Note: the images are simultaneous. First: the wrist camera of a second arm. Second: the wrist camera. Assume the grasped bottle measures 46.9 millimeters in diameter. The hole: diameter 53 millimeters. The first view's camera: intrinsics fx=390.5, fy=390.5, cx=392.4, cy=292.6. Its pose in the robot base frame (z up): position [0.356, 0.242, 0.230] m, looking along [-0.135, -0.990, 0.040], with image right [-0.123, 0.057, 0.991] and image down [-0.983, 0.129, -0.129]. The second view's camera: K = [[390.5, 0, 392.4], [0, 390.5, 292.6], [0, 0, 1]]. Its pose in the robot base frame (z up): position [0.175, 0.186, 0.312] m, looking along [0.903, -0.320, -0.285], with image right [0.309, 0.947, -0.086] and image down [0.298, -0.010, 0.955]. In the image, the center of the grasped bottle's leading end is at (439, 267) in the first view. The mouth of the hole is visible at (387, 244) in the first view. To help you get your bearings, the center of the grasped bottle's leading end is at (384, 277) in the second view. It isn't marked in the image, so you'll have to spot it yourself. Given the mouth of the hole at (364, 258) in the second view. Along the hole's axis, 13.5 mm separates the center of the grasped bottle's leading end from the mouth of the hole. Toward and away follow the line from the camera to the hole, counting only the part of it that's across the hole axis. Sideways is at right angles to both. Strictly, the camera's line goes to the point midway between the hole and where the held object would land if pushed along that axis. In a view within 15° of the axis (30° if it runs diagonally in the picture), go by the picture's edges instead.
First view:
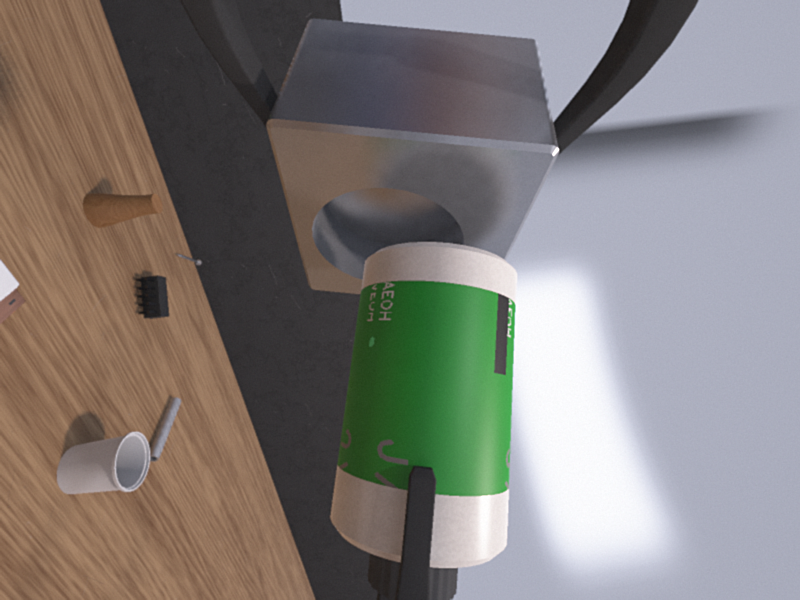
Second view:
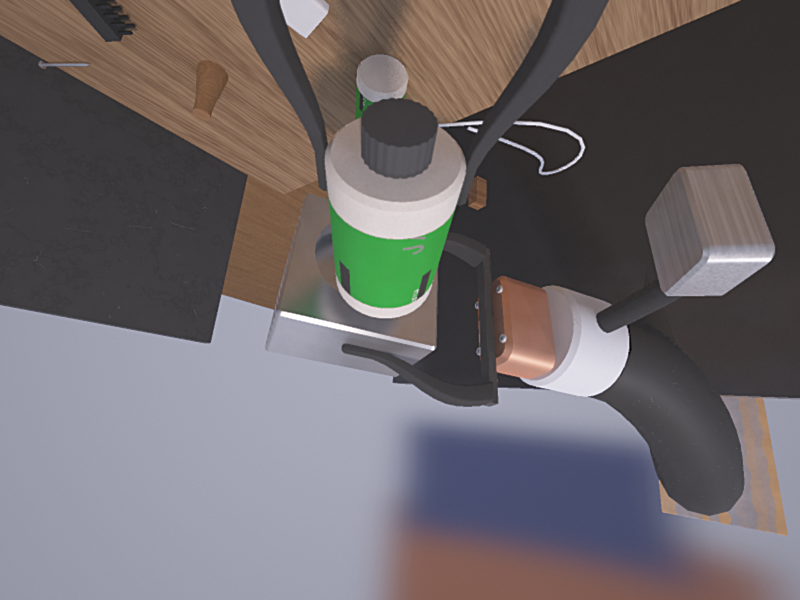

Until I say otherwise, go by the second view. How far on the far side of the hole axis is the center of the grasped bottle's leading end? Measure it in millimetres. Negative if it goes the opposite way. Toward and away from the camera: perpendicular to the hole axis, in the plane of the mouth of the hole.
-13
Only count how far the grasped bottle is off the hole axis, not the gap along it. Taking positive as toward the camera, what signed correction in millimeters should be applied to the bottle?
-13 mm
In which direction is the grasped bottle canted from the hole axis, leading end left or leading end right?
right
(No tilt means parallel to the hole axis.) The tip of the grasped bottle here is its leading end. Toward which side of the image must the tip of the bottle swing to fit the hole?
Left
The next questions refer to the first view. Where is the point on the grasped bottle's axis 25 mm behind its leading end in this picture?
(432, 346)
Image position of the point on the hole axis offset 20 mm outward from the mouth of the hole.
(381, 293)
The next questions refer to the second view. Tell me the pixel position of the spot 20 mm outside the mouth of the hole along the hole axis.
(376, 237)
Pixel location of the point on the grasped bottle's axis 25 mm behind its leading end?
(387, 246)
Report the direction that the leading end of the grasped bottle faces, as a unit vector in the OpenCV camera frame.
[-0.07, 0.51, 0.86]
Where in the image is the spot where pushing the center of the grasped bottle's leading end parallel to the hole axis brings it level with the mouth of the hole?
(375, 289)
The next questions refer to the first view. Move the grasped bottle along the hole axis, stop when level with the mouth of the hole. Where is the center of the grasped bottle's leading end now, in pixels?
(440, 234)
